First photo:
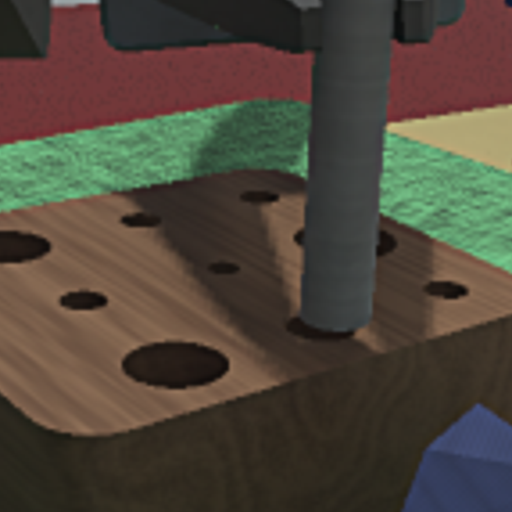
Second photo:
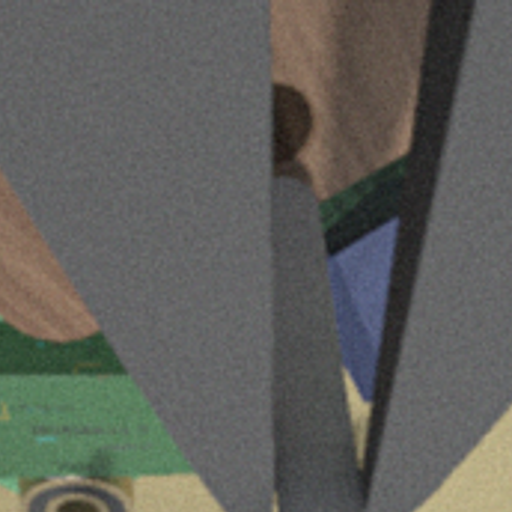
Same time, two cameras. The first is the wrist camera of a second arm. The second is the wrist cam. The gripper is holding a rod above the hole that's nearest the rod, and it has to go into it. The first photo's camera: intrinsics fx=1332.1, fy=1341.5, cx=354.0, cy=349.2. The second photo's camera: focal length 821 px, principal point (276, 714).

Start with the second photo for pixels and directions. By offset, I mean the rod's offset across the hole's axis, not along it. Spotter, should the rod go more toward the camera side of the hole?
Yes
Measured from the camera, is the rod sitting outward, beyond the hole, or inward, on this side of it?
Outward
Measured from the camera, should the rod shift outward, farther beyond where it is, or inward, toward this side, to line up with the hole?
Inward
